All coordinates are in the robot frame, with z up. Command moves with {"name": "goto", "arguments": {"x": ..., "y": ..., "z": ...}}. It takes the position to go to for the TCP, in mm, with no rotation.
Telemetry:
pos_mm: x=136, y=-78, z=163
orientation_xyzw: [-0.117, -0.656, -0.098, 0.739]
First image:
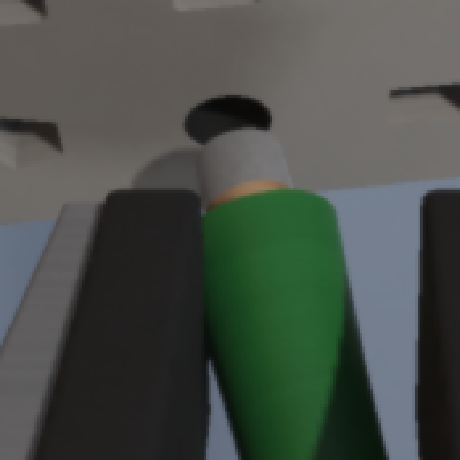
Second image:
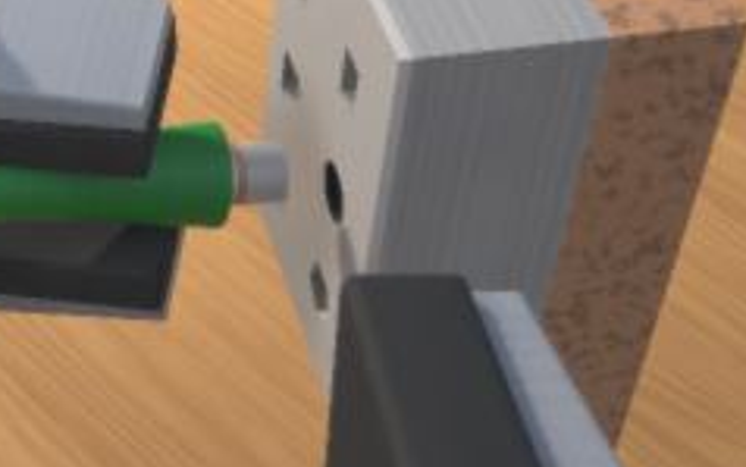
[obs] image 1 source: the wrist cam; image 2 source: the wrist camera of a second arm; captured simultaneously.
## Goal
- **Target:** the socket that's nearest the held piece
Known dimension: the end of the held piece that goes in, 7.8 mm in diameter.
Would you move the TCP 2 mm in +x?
{"name": "goto", "arguments": {"x": 138, "y": -78, "z": 163}}
